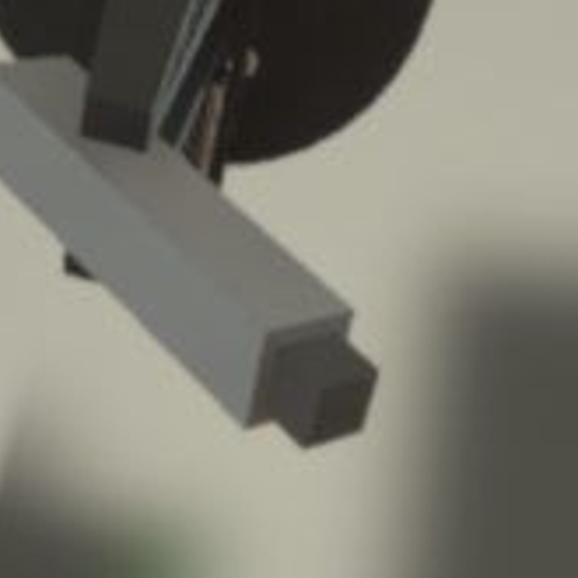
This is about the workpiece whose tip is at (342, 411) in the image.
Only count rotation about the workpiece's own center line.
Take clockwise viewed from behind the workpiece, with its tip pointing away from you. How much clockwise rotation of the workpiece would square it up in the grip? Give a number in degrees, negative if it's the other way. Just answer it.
-3
